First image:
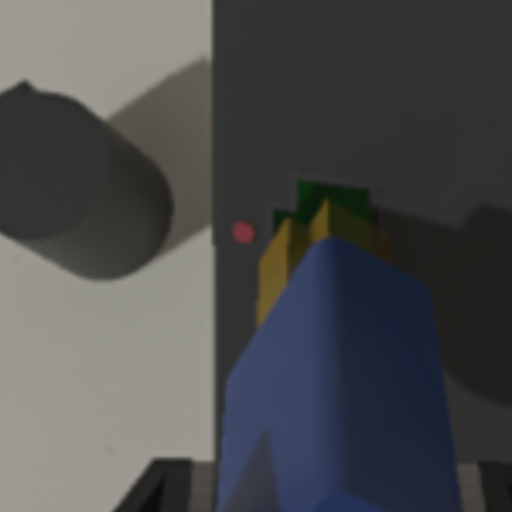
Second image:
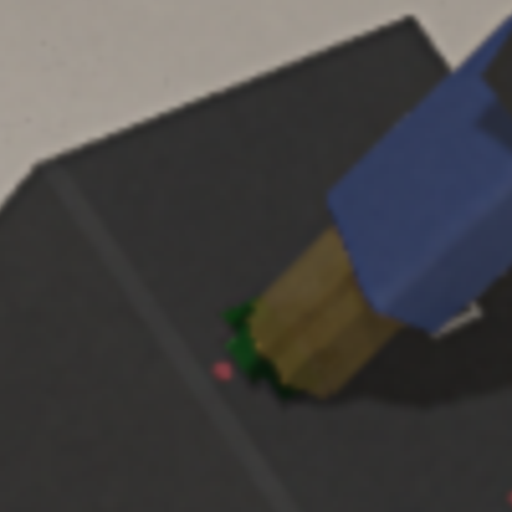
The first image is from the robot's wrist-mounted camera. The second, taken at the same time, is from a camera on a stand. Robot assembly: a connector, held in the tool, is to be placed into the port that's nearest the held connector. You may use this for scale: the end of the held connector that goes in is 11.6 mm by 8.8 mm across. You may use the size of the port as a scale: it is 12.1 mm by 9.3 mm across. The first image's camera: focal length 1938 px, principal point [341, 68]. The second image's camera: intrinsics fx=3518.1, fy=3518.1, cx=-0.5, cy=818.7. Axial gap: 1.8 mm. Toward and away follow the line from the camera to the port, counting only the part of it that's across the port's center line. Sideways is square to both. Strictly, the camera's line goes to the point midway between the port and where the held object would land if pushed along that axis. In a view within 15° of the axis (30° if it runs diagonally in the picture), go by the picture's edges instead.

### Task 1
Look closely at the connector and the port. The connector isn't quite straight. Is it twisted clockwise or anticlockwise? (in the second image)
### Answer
clockwise
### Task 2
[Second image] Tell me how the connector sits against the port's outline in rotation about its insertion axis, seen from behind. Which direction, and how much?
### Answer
Clockwise, 29 degrees
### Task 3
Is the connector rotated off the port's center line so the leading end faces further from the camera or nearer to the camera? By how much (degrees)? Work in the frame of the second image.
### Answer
17 deg nearer
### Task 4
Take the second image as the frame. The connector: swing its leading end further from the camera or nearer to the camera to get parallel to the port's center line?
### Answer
Further
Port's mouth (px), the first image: [332, 242]
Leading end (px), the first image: [325, 265]
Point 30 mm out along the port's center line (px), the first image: [231, 407]
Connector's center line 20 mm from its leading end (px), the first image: [329, 367]
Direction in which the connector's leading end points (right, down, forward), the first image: [-0.02, -0.32, 0.95]
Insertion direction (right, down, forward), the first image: [0.26, -0.35, 0.90]
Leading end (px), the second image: [287, 351]
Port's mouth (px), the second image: [272, 348]
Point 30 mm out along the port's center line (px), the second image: [424, 198]
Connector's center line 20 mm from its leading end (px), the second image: [411, 234]
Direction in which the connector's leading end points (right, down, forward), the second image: [-0.61, 0.54, 0.58]
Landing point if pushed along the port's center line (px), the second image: [279, 360]
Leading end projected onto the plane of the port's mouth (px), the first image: [330, 257]
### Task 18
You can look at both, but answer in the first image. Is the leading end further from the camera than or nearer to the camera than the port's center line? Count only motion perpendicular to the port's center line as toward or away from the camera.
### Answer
Further
